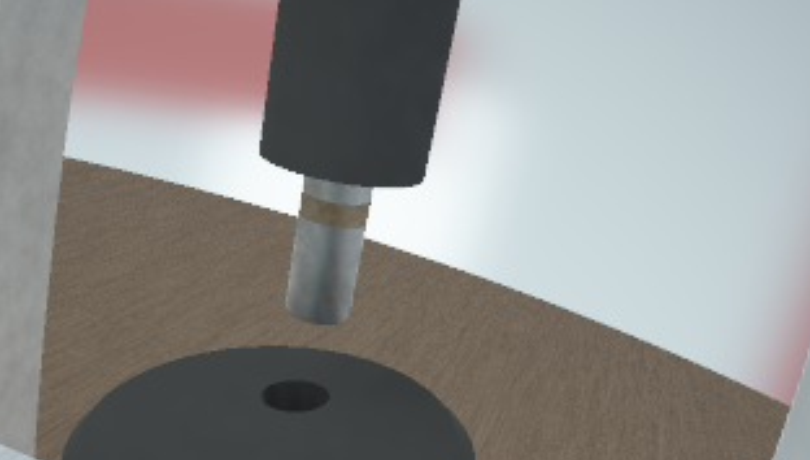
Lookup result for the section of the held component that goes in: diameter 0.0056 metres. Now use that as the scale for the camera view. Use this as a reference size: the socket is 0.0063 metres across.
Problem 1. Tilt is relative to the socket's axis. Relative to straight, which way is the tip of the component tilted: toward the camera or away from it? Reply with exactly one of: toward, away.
away
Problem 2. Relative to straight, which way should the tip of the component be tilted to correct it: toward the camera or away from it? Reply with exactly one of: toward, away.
toward
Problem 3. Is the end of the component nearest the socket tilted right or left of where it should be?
left
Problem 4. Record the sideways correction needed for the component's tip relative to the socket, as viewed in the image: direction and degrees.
Right, 8°
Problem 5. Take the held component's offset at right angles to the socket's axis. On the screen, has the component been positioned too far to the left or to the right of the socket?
It has been positioned too far to the right.
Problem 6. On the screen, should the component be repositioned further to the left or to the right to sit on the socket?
It should be repositioned further to the left.
